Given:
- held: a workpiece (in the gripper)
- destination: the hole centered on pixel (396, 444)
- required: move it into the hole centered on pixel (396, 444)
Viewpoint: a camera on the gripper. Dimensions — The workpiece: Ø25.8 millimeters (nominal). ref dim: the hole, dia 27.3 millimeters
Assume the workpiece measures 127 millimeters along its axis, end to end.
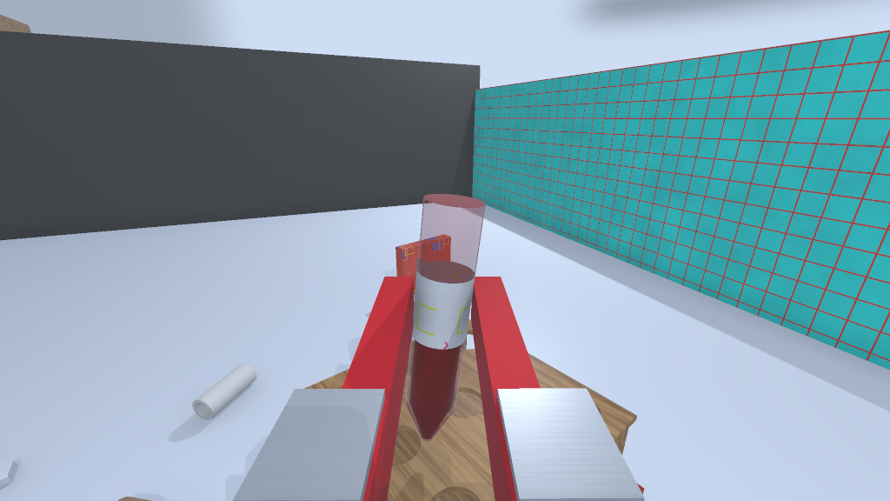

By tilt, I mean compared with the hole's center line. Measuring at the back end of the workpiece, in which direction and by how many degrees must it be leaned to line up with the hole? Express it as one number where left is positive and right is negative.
+6°
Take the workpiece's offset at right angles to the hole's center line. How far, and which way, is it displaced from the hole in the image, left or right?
16.7 mm right
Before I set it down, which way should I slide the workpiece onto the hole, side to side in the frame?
Left
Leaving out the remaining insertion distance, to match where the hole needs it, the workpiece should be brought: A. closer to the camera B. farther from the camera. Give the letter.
B
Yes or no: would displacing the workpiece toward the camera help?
No
